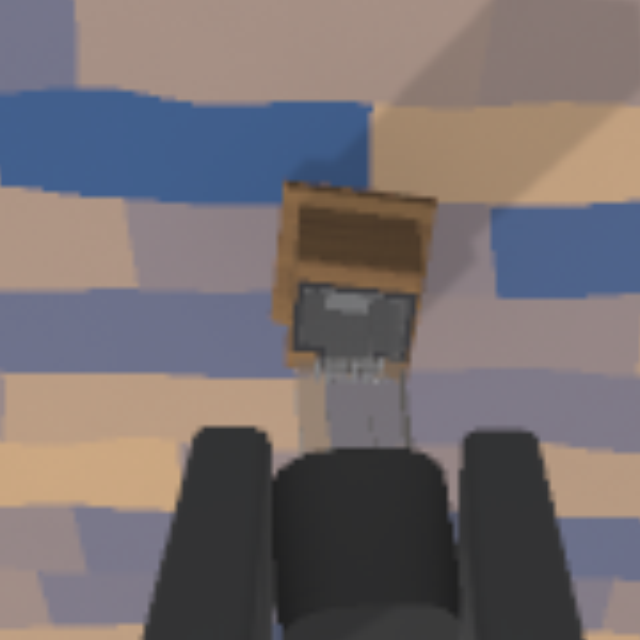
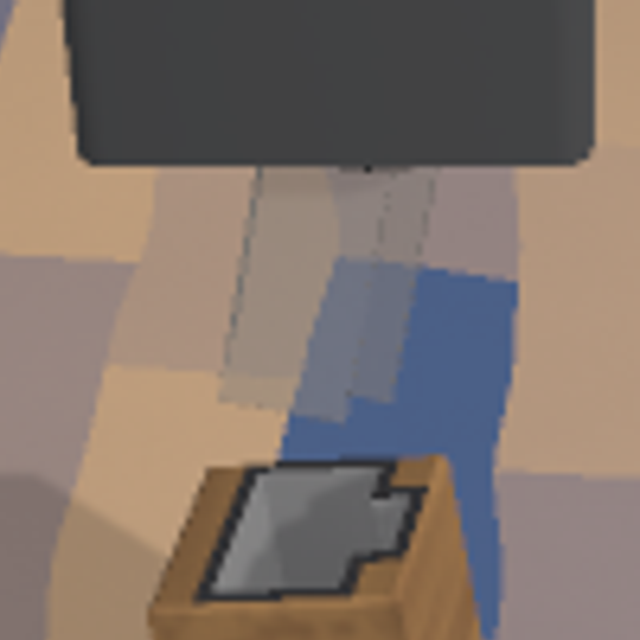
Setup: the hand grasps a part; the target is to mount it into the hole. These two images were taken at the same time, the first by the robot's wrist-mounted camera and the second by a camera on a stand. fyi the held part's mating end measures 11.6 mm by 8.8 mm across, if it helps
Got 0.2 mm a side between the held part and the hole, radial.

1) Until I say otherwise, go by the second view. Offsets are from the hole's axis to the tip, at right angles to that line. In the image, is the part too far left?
No
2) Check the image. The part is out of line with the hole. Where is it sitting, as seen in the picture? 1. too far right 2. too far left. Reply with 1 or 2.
1
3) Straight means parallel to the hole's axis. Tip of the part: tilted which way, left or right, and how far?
20° to the left
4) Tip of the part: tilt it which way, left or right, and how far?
20° to the right
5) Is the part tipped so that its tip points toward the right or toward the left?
Its tip points toward the left.
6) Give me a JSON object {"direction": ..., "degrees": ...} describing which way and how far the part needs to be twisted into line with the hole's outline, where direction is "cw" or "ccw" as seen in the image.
{"direction": "cw", "degrees": 7}
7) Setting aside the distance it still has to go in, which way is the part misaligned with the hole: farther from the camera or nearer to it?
Nearer
